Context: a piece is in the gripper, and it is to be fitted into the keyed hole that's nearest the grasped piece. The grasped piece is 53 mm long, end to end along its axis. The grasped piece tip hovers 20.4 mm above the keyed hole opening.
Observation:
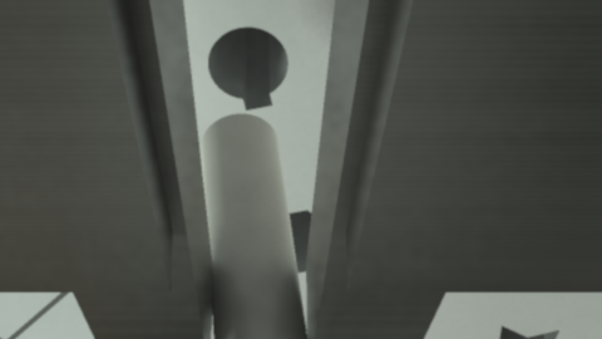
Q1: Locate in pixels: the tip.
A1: (239, 146)
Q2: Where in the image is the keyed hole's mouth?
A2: (248, 64)
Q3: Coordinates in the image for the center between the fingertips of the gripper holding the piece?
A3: (259, 323)
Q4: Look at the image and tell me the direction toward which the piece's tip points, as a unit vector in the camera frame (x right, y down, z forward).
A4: [-0.08, -0.69, 0.72]
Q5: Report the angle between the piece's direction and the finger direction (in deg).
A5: 62
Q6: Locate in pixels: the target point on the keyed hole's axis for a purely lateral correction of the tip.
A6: (246, 140)
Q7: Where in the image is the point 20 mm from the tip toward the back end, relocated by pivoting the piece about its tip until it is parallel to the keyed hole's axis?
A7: (237, 238)
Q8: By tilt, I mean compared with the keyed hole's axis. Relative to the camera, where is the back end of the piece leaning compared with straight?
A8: Away from the camera
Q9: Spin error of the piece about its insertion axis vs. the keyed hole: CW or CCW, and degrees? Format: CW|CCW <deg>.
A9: CW 13
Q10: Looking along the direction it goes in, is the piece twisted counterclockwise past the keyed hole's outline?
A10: No.
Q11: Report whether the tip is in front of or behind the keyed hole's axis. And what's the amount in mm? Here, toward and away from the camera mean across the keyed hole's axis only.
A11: 0.9 mm behind
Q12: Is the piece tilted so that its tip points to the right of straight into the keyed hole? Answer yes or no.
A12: no
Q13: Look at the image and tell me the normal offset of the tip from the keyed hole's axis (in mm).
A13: 1.2
